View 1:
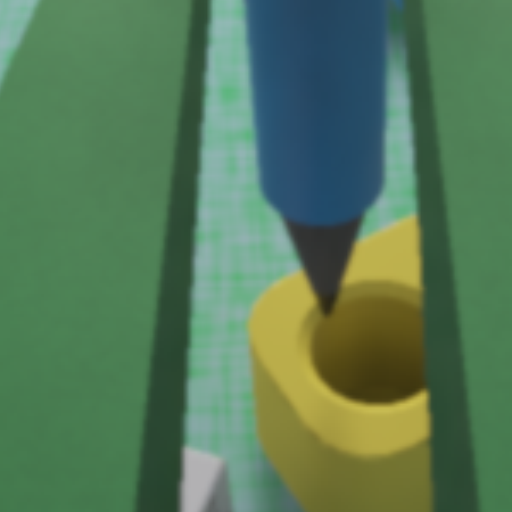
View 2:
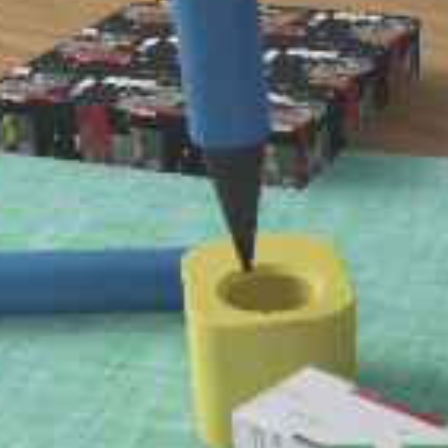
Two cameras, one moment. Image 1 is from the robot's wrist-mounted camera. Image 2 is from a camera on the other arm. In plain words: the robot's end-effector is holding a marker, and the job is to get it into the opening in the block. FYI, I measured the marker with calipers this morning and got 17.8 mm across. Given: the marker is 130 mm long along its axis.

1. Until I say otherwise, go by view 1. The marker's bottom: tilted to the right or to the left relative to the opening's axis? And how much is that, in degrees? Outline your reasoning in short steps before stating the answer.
Bottom at (326, 312)
50 mm back along its center line: (318, 93)
If it were straight, that would be at (327, 104)
The difference has a component of 9.0 px to the left
At about 7.71 px/mm, that's 9.0 / 7.71 = 1.2 mm
Its back end leans asin(1.2 / 50) = 1° that way, so its bottom points to the right
Final answer: 1 degree right
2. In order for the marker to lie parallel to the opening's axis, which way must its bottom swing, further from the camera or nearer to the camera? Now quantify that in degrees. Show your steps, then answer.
If it were straight, the marker would be seen about 33° from end-on
It's seen about 35° from end-on
Its back end leans 35 - 33 = 2° further from the camera, so its bottom points nearer to the camera
Final answer: 2 degrees further
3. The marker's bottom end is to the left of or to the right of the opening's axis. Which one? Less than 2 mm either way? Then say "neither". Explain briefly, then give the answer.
Bottom at (326, 312), opening at (377, 343)
Gap along the axis ≈ 7.4 mm
Pushed straight in, it lands at (326, 336)
Its miss has a component of 51.2 px to the left
Scale that way ≈ 6.26 px/mm
Offset = 51.2 / 6.26 = 8.2 mm
Final answer: left
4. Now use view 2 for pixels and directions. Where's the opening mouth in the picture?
(270, 287)
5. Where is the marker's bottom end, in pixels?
(248, 272)
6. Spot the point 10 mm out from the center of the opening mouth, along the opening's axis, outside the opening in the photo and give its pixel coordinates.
(267, 248)
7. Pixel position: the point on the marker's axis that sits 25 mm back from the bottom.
(235, 168)
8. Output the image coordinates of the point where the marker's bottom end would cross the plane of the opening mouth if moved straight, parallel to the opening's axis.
(249, 301)
